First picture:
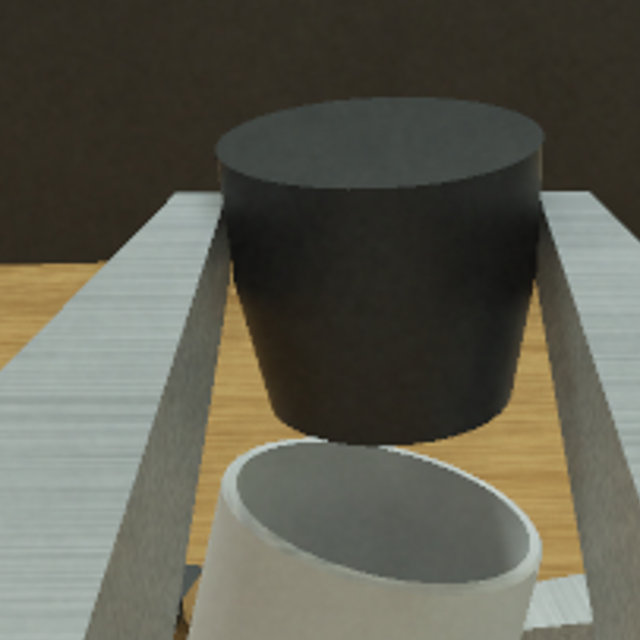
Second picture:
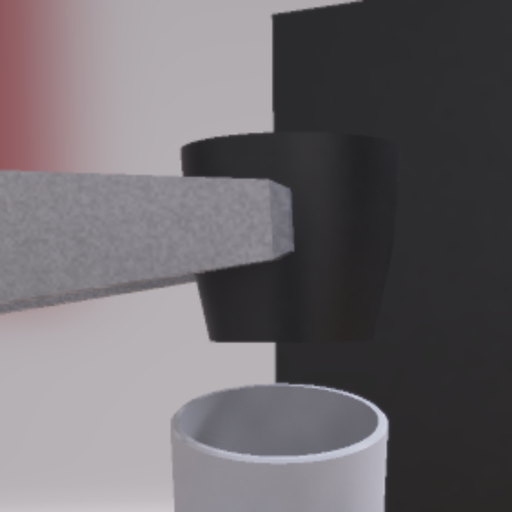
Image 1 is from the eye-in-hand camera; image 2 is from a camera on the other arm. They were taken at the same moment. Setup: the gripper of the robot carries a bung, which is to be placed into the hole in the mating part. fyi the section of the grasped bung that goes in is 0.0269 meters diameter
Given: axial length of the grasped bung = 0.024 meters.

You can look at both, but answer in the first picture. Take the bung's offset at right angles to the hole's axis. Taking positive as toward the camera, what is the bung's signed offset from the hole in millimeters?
-1.2 mm
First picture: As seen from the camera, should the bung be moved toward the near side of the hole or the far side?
near
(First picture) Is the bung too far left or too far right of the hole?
left
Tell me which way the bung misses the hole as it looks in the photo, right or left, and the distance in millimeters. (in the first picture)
Left, 1.8 millimeters
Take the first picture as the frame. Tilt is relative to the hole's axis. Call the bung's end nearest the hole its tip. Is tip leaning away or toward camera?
away
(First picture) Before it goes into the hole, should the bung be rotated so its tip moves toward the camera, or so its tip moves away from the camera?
It should be rotated so its tip moves toward the camera.
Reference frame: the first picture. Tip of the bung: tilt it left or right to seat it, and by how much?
Left by 14°
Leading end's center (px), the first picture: [390, 393]
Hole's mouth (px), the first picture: [383, 507]
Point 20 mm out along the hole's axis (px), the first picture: [432, 303]
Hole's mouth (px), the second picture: [279, 418]
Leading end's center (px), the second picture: [291, 340]
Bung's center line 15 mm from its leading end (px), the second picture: [291, 224]
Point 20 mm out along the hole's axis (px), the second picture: [279, 271]
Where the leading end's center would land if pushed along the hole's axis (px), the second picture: [291, 414]
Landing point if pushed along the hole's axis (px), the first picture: [366, 497]
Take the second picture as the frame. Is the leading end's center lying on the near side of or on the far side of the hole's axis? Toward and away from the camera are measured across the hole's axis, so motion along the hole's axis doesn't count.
Far side
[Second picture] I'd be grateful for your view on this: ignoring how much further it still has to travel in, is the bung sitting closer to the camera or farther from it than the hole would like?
farther
